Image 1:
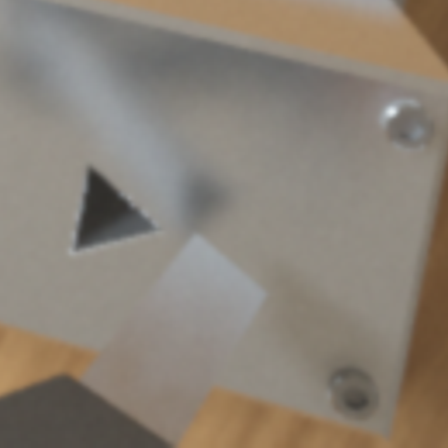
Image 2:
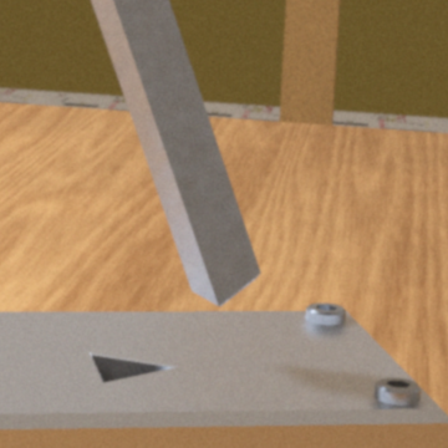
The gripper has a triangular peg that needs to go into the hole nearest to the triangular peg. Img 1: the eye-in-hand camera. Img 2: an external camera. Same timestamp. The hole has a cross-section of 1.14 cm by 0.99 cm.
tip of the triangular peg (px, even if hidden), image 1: (220,278)
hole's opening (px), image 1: (107,216)
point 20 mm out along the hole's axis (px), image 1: (112,304)
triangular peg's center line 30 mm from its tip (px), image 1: (134,403)
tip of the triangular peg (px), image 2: (224,293)
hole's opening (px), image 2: (124,367)
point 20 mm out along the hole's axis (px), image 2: (131,209)
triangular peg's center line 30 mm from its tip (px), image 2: (148,70)
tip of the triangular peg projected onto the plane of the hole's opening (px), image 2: (221,364)
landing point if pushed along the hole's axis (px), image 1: (211,238)

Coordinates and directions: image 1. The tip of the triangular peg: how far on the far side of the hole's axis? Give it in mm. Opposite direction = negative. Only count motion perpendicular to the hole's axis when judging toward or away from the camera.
+3.1

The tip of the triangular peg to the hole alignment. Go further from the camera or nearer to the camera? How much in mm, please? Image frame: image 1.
nearer, 3.1 mm

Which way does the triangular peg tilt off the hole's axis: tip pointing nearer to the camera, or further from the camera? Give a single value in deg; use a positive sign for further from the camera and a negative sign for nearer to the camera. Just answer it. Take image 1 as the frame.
+6.7

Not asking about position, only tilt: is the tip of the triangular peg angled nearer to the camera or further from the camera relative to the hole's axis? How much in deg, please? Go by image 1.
further, 6.7°

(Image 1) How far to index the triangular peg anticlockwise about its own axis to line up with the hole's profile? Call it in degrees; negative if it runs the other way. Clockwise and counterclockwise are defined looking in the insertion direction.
-10.4

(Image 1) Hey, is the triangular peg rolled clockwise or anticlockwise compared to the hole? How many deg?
anticlockwise, 10.4°

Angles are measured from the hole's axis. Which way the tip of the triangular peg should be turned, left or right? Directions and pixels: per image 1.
It should be turned to the left.

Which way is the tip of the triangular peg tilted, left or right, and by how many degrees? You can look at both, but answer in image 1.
Right, 20.4 degrees

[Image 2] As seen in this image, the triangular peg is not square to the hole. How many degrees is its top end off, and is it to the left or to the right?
21.0 degrees, to the left

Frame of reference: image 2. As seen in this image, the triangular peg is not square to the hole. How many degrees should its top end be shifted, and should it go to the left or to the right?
21.0 degrees, to the right
